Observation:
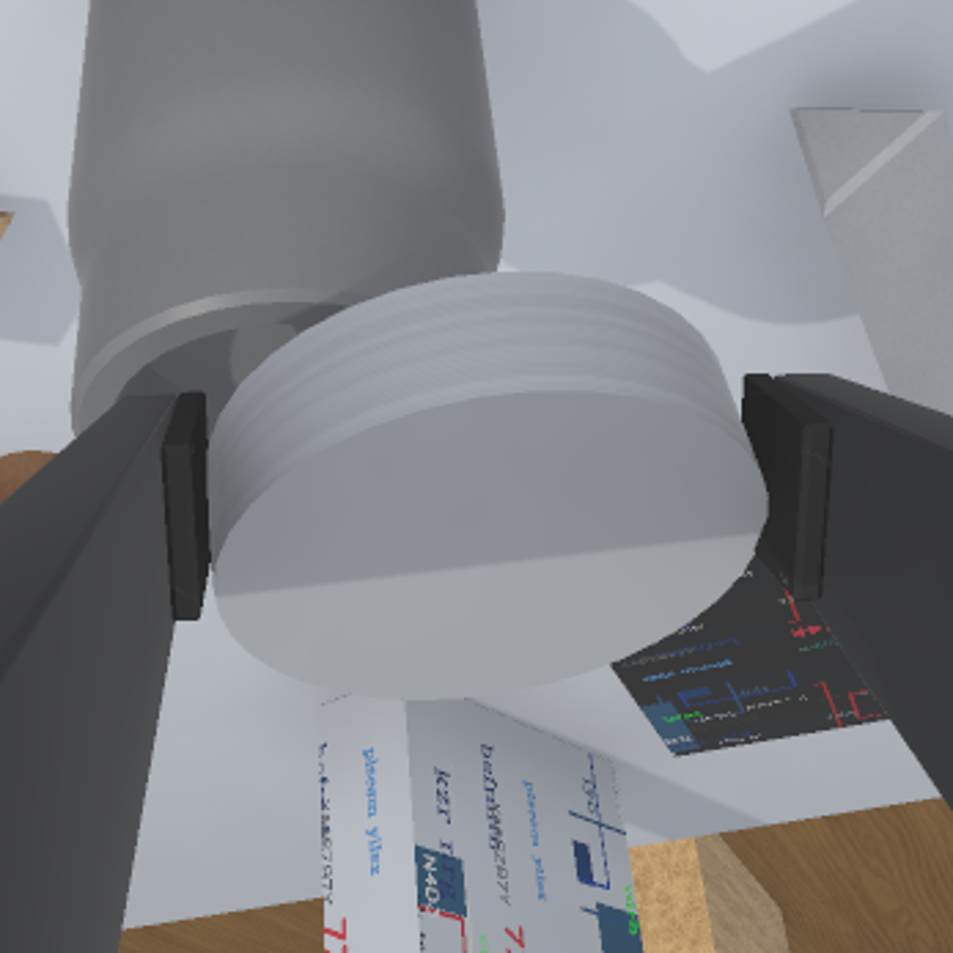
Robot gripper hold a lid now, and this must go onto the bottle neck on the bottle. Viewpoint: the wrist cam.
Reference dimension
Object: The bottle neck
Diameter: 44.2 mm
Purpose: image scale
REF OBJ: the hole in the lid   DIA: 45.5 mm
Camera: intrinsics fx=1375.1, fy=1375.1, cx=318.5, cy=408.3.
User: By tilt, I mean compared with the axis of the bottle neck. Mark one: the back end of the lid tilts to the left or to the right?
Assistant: right

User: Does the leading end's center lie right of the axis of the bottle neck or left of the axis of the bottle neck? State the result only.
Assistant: Right

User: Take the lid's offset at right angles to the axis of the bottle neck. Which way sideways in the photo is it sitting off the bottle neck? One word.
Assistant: right

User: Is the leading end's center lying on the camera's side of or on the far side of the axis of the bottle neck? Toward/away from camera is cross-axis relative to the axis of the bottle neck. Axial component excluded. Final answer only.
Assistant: Camera's side

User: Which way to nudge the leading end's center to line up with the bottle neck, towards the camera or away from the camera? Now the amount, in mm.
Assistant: Away, 3.8 mm

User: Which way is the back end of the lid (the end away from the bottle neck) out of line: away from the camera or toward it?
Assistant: Toward it

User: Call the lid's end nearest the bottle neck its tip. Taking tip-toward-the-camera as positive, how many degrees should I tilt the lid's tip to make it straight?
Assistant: 4 degrees
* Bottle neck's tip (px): (289, 434)
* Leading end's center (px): (465, 453)
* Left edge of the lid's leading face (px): (208, 485)
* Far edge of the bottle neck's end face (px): (305, 536)
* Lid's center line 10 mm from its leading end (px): (484, 539)
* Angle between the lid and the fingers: 36°
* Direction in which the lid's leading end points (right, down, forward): [-0.10, -0.77, 0.63]
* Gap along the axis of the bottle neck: 5.9 mm
